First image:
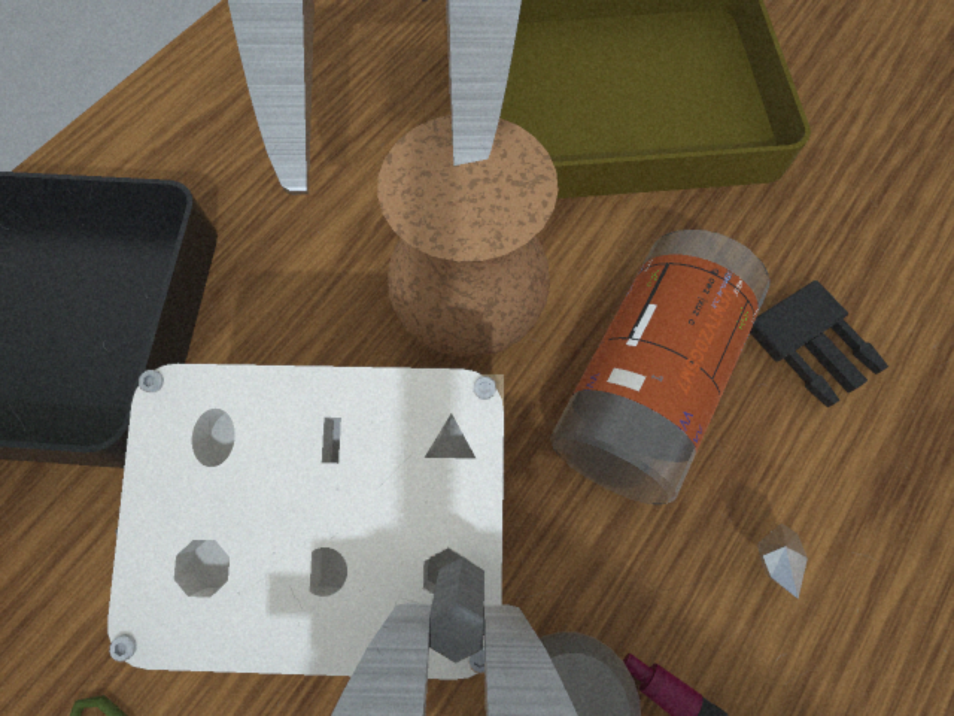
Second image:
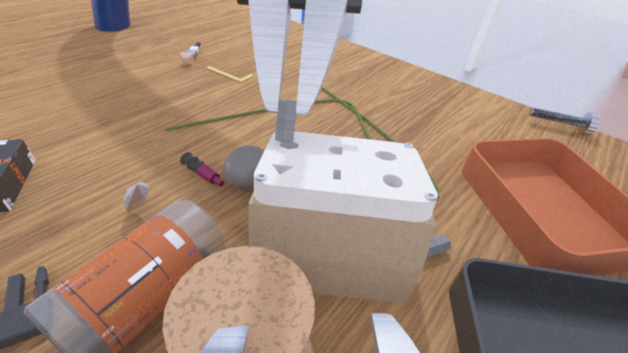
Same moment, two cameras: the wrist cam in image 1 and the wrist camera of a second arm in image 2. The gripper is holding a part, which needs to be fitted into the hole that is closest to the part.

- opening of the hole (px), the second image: (289, 144)
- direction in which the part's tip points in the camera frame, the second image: [-0.12, 0.95, 0.28]
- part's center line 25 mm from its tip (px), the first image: (456, 627)
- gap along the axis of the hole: 2.3 mm
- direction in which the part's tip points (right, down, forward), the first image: [0.05, -0.05, 1.00]
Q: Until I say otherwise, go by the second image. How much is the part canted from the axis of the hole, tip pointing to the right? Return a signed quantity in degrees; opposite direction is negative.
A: -3
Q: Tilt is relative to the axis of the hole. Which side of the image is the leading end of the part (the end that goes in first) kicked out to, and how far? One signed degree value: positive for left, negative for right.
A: 3°
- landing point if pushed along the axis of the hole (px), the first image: (462, 580)
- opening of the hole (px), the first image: (447, 575)
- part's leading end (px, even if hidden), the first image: (461, 581)
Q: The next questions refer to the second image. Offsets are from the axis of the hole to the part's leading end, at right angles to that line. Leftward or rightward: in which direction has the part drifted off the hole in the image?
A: Leftward
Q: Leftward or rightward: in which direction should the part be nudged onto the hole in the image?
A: Rightward
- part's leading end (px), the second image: (284, 140)
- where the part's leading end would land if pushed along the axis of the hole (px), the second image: (284, 143)
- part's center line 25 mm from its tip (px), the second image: (287, 104)
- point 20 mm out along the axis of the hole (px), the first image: (443, 590)
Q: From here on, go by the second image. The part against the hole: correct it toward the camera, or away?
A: toward the camera
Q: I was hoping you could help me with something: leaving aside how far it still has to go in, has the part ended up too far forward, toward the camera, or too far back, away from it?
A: back
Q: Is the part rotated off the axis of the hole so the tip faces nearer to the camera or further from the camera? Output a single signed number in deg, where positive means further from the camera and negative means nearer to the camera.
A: -12
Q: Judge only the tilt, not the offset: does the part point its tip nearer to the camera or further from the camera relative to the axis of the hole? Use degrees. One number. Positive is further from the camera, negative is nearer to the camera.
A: -12
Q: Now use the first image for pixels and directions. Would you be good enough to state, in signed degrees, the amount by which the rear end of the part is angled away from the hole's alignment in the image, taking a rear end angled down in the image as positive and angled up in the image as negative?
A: +12°
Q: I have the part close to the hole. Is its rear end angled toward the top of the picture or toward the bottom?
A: Bottom
